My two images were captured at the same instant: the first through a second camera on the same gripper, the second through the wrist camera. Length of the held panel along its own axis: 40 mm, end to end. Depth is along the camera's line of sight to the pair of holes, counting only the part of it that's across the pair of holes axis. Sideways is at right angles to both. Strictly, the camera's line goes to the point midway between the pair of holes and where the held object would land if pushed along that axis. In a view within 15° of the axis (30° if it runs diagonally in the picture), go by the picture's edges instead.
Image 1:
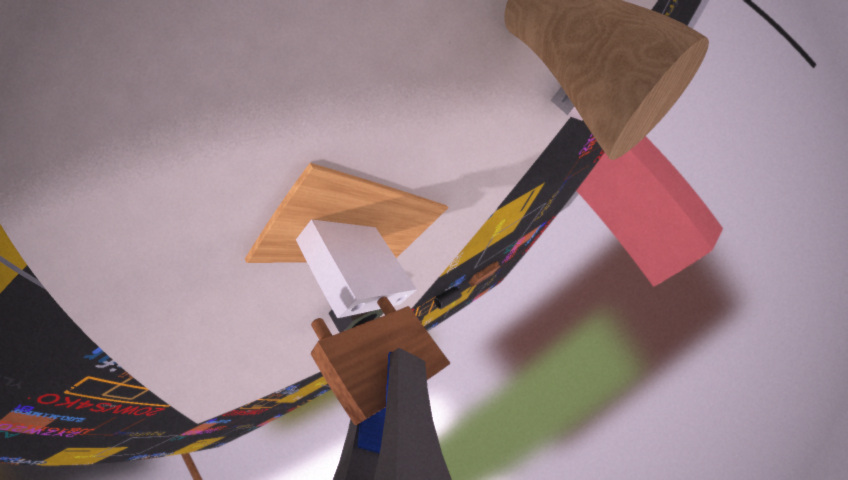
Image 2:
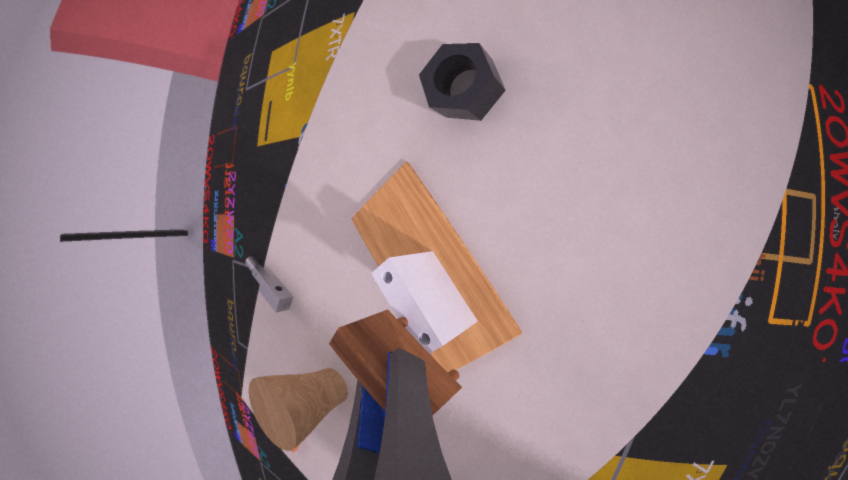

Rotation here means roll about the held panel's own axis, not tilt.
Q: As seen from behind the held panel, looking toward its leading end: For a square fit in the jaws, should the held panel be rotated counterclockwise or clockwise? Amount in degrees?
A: Clockwise, 11.8 degrees
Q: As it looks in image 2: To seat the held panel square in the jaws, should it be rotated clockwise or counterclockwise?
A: Clockwise
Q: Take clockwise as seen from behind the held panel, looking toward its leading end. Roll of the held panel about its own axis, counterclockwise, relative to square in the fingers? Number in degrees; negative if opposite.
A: 11.8
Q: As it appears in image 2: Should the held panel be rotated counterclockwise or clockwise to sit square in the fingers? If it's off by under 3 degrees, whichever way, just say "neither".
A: Clockwise
